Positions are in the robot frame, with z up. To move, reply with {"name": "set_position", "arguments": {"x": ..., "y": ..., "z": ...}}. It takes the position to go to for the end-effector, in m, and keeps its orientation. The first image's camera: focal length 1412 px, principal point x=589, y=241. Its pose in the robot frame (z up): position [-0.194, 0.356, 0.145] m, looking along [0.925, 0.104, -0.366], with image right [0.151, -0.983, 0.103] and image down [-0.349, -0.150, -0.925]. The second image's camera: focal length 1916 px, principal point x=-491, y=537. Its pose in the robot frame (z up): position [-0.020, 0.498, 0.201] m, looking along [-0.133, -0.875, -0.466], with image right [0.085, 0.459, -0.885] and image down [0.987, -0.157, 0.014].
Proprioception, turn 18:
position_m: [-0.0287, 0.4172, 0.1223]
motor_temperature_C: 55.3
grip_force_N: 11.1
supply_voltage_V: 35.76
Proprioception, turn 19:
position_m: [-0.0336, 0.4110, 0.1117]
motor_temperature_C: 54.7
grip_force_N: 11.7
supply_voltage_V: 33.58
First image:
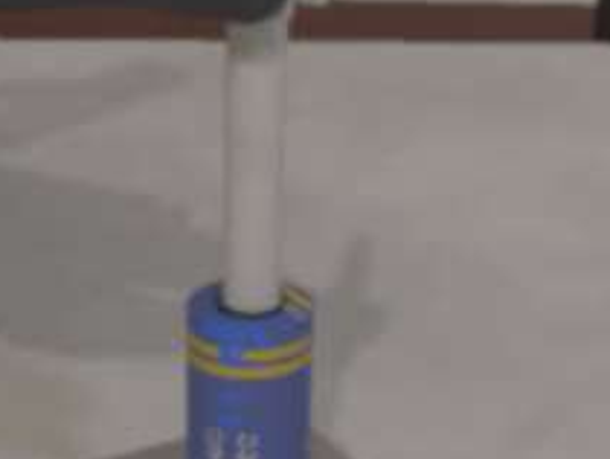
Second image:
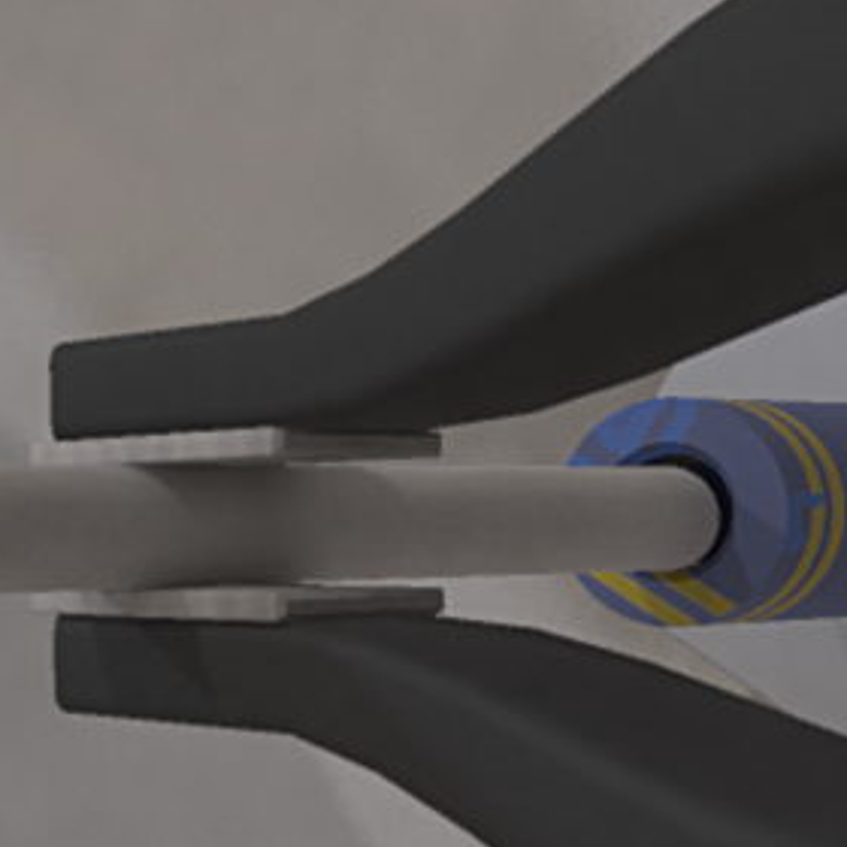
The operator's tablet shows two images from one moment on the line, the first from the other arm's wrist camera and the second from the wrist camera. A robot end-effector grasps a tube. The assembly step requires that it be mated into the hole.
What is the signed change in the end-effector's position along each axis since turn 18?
[-0.0049, -0.0062, -0.0106]

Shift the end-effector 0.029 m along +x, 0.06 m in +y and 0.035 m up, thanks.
{"name": "set_position", "arguments": {"x": -0.0046, "y": 0.4710, "z": 0.1467}}

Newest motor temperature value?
54.7 C

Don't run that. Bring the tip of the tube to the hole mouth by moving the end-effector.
{"name": "set_position", "arguments": {"x": -0.0340, "y": 0.4110, "z": 0.1115}}
